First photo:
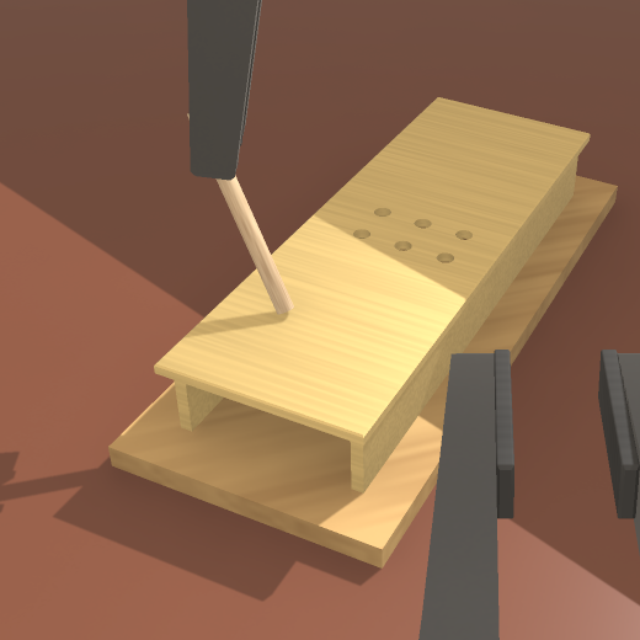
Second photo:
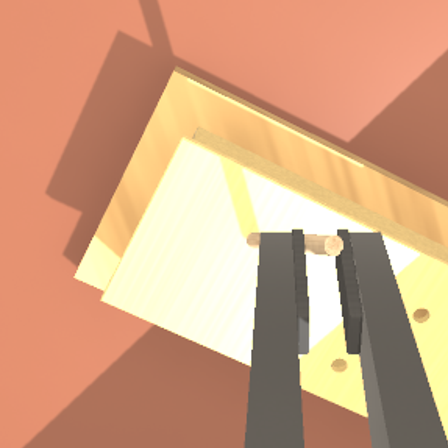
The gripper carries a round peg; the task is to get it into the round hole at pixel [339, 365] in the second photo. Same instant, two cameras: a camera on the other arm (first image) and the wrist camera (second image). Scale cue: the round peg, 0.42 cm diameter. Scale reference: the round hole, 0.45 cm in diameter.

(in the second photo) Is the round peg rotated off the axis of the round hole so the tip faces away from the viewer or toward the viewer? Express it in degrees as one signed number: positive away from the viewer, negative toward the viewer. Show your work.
Tip at (254, 240)
30 mm back along its center line: (298, 243)
If it were straight, that would be at (252, 297)
The difference has a component of 42.2 px toward the viewer
At about 4.05 px/mm, that's 42.2 / 4.05 = 10.4 mm
Its rear end leans asin(10.4 / 30) = 20° that way, so its tip points away from the viewer
Answer: +20
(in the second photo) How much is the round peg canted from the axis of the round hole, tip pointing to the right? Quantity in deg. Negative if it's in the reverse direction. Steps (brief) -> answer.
Tip at (254, 240)
30 mm back along its center line: (298, 243)
If it were straight, that would be at (252, 297)
The difference has a component of 49.4 px to the right
At about 4.51 px/mm, that's 49.4 / 4.51 = 11.0 mm
Its rear end leans asin(11.0 / 30) = 22° that way, so its tip points to the left
Answer: -22
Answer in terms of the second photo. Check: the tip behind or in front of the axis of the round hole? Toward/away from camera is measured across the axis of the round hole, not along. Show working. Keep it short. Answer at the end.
The second photo: tip at (254, 240), round hole at (339, 365)
The first photo: tip at (285, 310), round hole at (445, 257)
Let g be the gap along the axis, d the offset away from the second photo's camera, and s the offset to the right in the second photo
s ≈ -20.0 mm
In the second photo it looks -33.8 mm out along the axis: 0.55 g + 0.83 d + 0.07 s = -33.8
In the first photo it looks -13.7 mm out along the axis: 0.82 g + 0.09 d + 0.56 s = -13.7
Solving: g = 1.3 mm, d = -39.9 mm
Answer: in front
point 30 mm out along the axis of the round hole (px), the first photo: (449, 153)
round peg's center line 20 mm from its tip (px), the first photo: (250, 231)
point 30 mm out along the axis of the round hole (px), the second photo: (349, 435)
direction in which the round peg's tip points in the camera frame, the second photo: [-0.34, 0.04, 0.94]
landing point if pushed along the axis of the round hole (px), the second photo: (254, 238)
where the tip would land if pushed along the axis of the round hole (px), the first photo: (285, 314)
